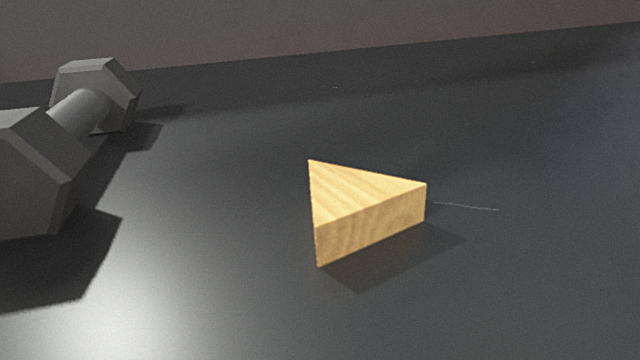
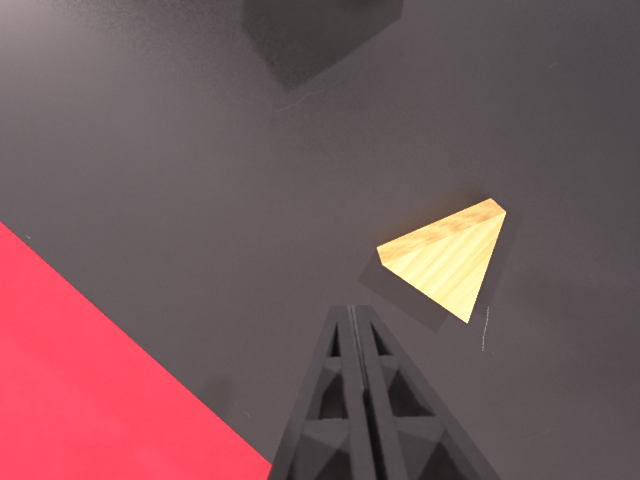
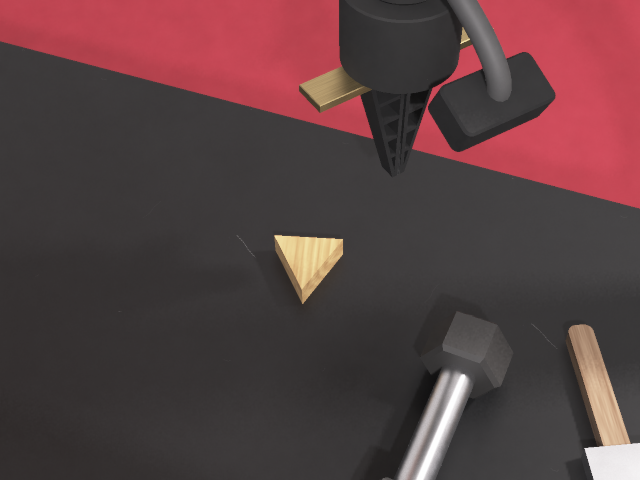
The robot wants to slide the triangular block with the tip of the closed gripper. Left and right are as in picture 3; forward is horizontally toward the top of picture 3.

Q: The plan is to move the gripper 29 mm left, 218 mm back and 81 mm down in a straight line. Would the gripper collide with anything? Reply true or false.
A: true
